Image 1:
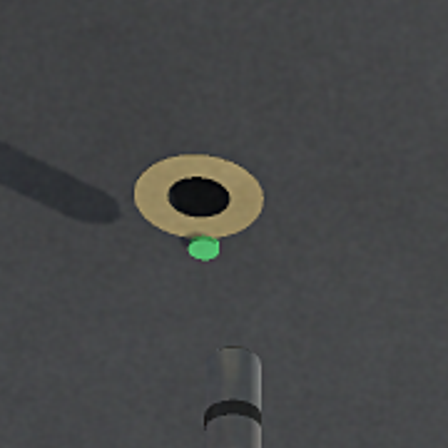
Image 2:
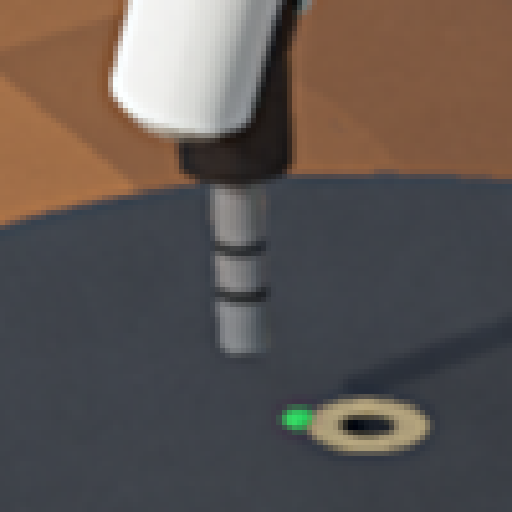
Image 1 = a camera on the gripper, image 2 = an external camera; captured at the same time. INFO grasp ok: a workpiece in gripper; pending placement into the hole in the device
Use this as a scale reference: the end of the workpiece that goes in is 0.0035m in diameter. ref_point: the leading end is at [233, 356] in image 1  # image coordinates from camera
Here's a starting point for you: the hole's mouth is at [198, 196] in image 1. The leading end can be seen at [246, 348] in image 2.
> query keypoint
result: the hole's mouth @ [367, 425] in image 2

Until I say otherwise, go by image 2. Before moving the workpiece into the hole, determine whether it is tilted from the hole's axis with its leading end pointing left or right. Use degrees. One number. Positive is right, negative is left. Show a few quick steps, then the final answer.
Leading end at [246, 348]
10 mm back along its center line: [239, 216]
If it were straight, that would be at [245, 213]
The difference has a component of 6.2 px left
At about 14.96 px/mm, that's 6.2 / 14.96 = 0.4 mm
Its tail end leans asin(0.4 / 10) = 2° that way, so its leading end points right
=> 2
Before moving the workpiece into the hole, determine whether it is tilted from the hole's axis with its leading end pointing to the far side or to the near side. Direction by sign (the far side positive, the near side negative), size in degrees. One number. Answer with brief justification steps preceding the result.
If it were straight, the workpiece would be seen about 66° from end-on
It's seen about 63° from end-on
Its tail end leans 66 - 63 = 3° to the near side, so its leading end points to the far side
=> 3
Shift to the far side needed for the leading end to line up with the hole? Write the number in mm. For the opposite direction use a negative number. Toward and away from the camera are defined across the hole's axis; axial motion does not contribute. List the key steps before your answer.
Image 2: leading end at [246, 348], hole at [367, 425]
Image 1: leading end at [233, 356], hole at [198, 196]
Let g be the gap along the axis, d the offset away from image 2's camera, and s the offset to the right in image 2
s ≈ -8.3 mm
In image 2 it looks 5.2 mm out along the axis: 0.91 g + 0.42 d + 0.01 s = 5.2
In image 1 it looks 3.0 mm across the axis (right is positive): -0.96 d - 0.27 s = 3.0
Solving: g = 6.2 mm, d = -0.8 mm
=> 0.8
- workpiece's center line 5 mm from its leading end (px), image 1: [233, 427]
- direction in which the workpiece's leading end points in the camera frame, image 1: [0.00, -0.63, 0.78]
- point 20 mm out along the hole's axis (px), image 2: [369, 157]
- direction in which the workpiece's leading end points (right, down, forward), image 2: [-0.01, 0.87, 0.49]
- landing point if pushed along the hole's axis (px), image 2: [246, 429]
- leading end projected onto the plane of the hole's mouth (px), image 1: [237, 276]
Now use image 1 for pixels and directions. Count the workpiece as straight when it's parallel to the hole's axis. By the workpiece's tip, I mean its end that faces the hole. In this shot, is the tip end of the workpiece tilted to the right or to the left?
It's tilted to the left.
